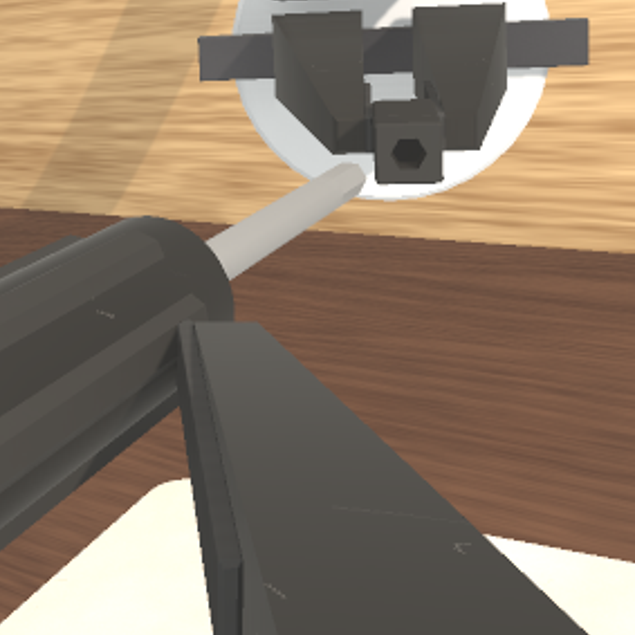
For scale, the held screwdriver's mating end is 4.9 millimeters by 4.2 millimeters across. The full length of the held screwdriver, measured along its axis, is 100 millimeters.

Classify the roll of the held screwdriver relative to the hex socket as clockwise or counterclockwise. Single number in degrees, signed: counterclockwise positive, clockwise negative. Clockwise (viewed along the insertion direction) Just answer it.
1

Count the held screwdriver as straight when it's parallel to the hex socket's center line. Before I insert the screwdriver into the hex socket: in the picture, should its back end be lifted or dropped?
Lifted

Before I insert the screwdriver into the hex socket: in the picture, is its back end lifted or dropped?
Dropped

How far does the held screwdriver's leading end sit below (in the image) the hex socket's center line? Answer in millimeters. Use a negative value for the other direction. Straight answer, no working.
1.2

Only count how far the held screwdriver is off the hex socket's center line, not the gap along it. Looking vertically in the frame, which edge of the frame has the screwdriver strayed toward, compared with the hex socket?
The bottom edge

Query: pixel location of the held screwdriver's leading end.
(350, 177)

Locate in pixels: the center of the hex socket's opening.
(408, 154)

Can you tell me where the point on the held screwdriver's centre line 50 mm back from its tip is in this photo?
(184, 281)

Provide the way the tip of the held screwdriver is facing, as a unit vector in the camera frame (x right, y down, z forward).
[0.49, -0.18, 0.85]

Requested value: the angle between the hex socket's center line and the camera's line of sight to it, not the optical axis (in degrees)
11 deg

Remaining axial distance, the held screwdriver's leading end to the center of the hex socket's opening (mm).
Hard to tell from nearly end-on: roughly 7 to 26 mm. A look from the side would settle it.

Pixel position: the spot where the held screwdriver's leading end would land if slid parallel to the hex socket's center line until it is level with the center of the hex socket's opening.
(351, 160)

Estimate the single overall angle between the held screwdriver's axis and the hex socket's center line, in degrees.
19 deg

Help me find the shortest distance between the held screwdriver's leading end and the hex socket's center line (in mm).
8.2 mm
